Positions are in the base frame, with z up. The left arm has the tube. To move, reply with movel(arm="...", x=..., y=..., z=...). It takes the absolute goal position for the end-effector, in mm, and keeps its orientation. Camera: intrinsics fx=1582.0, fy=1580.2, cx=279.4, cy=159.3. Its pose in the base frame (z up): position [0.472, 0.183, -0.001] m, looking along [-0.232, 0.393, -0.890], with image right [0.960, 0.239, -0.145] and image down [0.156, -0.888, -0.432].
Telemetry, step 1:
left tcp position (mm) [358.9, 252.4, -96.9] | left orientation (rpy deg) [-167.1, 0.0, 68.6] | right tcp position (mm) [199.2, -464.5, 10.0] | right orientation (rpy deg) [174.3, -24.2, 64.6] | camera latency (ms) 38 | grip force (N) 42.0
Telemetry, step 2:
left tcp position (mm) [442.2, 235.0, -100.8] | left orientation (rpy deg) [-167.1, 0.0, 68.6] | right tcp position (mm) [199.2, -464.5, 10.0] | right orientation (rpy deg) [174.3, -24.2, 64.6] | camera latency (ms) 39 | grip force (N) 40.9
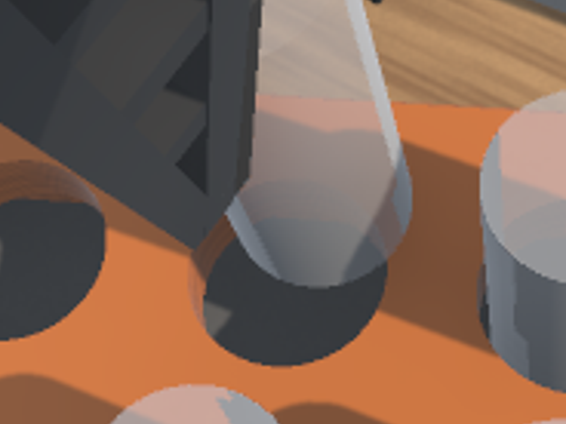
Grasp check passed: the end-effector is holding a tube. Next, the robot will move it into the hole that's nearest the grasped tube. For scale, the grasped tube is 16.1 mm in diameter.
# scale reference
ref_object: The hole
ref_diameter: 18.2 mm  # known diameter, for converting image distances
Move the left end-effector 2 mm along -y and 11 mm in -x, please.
movel(arm="left", x=431.2, y=233.0, z=-100.8)
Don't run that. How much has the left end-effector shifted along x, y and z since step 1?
[83.3, -17.4, -3.9]
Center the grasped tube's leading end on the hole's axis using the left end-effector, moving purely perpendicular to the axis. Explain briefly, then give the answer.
Now at [442.2, 235.0, -100.8]
Move by [-2.5, -5.7, 0.0]
x: 442.2 - 2.5 = 439.7
y: 235.0 - 5.7 = 229.3
z: -100.8 + 0.0 = -100.8
=> movel(arm="left", x=439.7, y=229.3, z=-100.8)
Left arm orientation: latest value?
[-167.1, 0.0, 68.6]
